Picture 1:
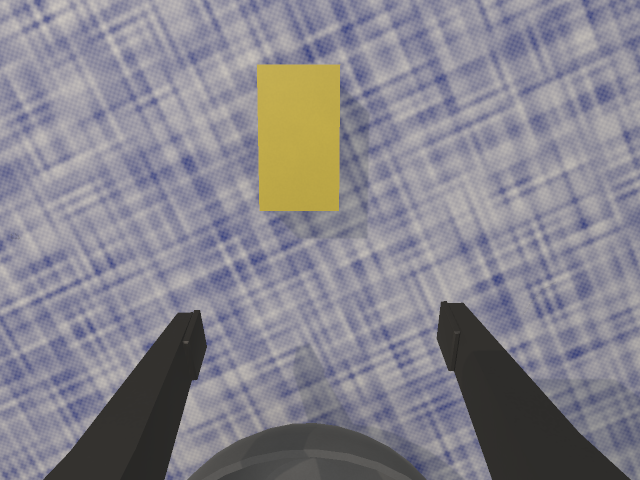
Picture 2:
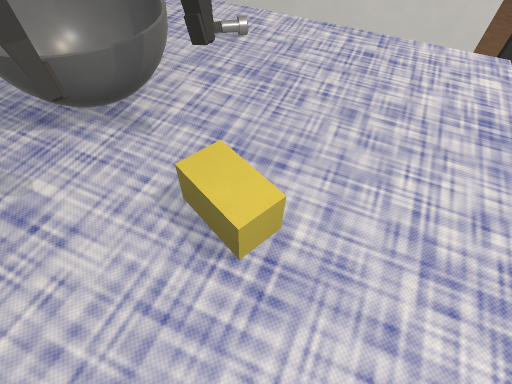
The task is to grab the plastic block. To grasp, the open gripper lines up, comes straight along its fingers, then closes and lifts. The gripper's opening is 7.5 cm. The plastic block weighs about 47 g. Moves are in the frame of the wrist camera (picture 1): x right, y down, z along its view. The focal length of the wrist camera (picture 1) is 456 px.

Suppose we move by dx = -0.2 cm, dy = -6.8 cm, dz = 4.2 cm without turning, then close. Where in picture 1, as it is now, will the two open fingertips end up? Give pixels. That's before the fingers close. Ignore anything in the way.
(225, 144) and (406, 138)

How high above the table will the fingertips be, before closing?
1.8 cm

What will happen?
It's held firmly, and lifts cleanly.

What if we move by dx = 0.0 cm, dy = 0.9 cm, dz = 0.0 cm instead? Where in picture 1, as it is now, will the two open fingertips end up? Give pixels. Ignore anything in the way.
(204, 357) and (438, 348)

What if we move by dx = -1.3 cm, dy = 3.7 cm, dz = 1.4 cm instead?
(175, 427) and (389, 419)

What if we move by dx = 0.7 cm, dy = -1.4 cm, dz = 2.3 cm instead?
(239, 278) and (442, 271)

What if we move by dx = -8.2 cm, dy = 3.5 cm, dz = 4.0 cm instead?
(27, 395) and (211, 388)
